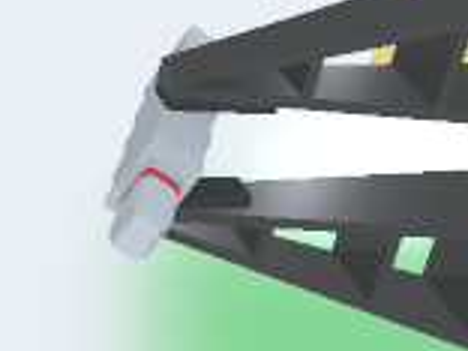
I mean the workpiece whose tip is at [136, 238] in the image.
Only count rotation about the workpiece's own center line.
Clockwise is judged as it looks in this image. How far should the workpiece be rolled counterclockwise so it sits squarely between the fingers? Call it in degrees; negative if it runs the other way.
21

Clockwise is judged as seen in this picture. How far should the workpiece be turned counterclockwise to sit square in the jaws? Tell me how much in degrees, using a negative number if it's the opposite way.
21

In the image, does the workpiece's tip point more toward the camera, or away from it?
Toward

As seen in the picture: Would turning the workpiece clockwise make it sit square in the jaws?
No

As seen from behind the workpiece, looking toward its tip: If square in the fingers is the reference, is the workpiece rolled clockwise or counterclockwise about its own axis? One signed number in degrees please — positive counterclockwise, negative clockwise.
21
